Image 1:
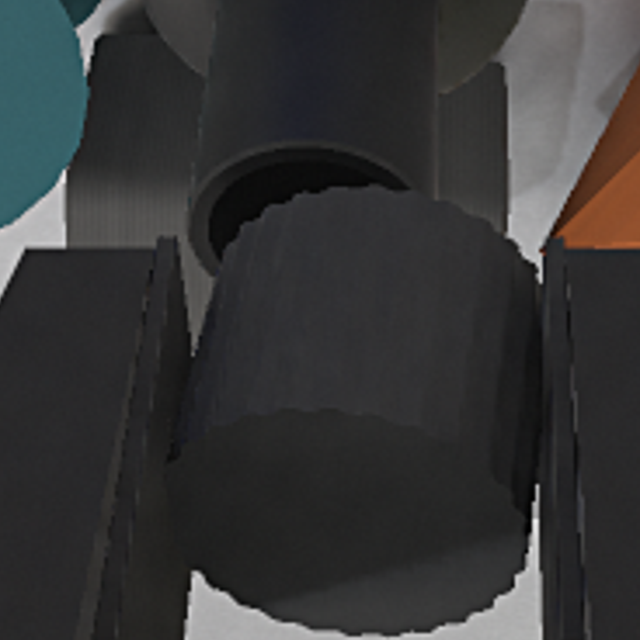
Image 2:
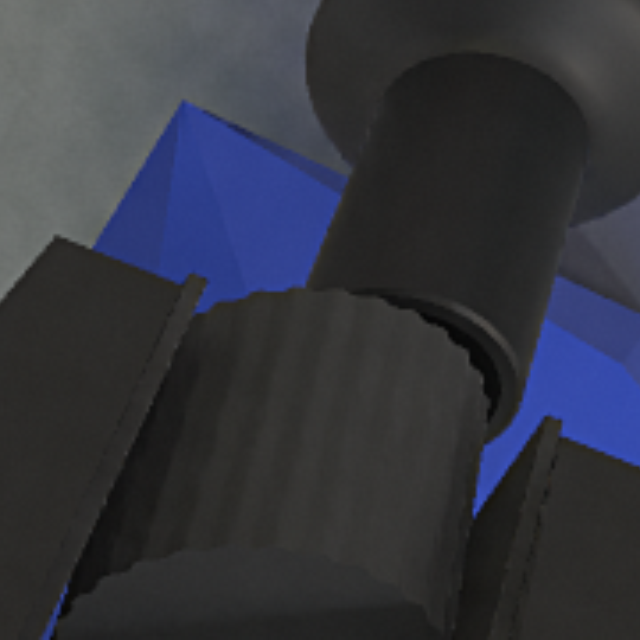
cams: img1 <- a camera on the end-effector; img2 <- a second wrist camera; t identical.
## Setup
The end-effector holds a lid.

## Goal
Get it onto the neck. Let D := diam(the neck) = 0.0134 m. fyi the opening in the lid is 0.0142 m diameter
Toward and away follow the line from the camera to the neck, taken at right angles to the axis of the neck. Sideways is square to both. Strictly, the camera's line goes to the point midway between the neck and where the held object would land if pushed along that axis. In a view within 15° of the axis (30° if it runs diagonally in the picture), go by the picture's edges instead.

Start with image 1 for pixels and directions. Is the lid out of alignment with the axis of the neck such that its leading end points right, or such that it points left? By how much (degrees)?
Right, 6°

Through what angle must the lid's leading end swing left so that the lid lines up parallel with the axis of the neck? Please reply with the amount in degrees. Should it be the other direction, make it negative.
6

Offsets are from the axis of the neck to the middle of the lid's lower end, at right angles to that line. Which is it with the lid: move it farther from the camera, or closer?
Move it closer to the camera, 0.8 mm.

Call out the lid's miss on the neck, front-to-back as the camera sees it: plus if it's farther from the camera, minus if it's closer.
+0.8 mm
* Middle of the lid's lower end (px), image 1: [383, 307]
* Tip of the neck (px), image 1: [310, 234]
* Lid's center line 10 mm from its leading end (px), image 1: [355, 457]
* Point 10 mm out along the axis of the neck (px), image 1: [298, 375]
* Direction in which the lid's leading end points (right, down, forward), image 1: [0.11, -0.67, 0.74]
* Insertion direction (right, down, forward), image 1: [0.00, -0.66, 0.75]
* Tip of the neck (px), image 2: [400, 380]
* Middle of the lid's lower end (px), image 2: [313, 406]
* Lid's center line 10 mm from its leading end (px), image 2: [271, 581]
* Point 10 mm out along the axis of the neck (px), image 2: [346, 540]
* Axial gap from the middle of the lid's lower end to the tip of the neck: 4.3 mm
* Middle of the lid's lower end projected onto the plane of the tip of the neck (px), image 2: [338, 341]
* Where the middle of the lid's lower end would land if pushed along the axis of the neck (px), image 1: [386, 249]
